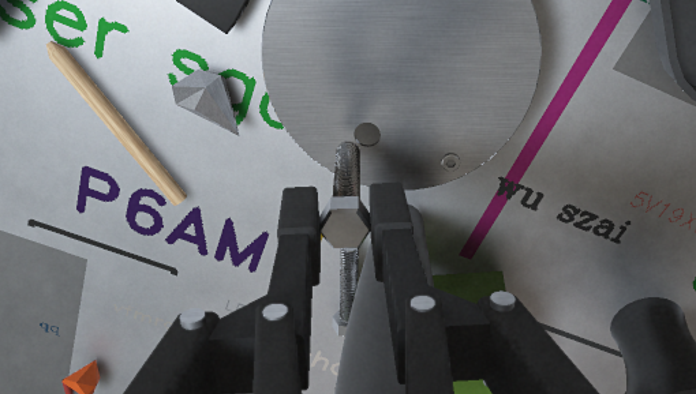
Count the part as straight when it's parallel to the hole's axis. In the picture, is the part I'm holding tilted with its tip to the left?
Yes
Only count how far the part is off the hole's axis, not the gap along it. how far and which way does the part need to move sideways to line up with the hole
5 mm right
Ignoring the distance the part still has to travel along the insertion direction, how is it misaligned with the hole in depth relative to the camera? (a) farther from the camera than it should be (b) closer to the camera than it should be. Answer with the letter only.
a
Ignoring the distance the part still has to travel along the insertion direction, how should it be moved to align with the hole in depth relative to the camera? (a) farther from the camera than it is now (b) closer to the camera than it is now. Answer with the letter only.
b
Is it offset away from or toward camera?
Away
